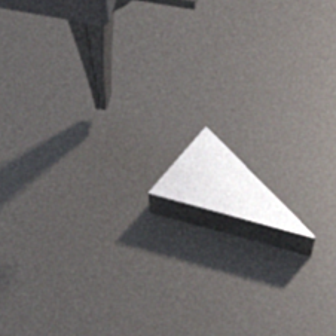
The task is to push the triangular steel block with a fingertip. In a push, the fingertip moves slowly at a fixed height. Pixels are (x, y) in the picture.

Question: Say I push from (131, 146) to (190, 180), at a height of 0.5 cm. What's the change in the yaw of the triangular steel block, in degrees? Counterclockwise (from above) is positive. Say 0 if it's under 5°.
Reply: 0

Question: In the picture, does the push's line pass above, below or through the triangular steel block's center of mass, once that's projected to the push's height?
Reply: Through it

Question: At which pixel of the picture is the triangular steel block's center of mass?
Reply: (221, 194)

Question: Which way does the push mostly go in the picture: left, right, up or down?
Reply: right
